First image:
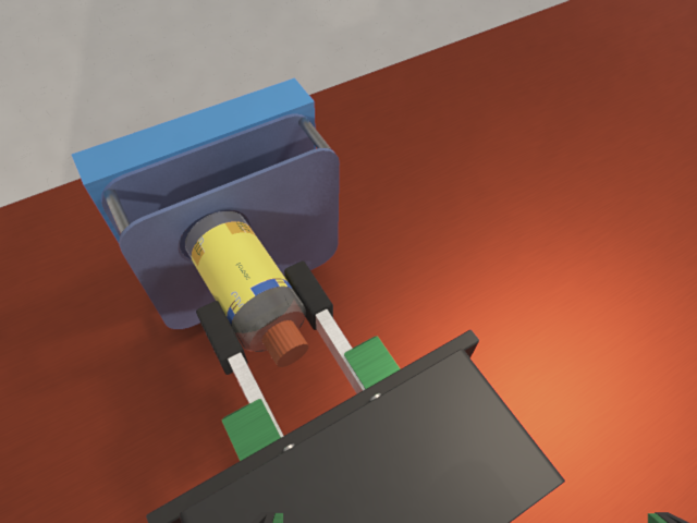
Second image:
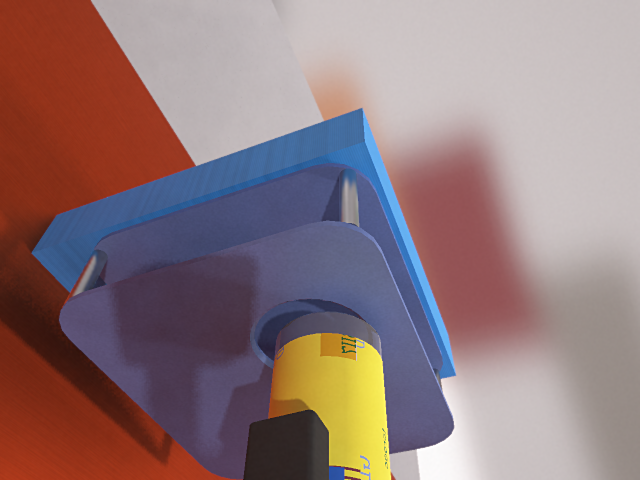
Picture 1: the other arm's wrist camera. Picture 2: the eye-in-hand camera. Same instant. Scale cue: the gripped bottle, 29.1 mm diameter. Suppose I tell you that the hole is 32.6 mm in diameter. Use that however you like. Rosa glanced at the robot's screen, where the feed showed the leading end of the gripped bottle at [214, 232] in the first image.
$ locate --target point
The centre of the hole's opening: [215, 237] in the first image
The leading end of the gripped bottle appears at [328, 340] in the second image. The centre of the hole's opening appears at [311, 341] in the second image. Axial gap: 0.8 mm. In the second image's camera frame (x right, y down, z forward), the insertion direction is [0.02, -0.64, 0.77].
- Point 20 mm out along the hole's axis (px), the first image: [232, 269]
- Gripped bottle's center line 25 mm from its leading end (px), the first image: [239, 272]
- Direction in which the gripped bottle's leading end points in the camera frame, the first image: [-0.55, -0.71, 0.43]
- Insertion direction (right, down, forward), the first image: [-0.51, -0.73, 0.46]
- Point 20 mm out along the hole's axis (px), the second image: [308, 402]
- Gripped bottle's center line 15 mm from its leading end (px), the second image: [327, 386]
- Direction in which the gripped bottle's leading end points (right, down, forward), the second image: [0.02, -0.68, 0.73]
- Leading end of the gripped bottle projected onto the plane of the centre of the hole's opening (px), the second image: [328, 337]
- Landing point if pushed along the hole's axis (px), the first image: [213, 230]
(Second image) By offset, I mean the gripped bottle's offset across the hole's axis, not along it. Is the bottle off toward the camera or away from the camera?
toward the camera
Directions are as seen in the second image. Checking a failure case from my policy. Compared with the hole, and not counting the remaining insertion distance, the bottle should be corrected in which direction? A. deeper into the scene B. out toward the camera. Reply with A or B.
A
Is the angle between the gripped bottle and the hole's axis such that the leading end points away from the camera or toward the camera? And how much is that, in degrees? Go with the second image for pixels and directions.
3° toward
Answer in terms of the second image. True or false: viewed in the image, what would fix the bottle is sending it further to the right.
False
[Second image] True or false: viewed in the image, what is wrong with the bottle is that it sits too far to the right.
True
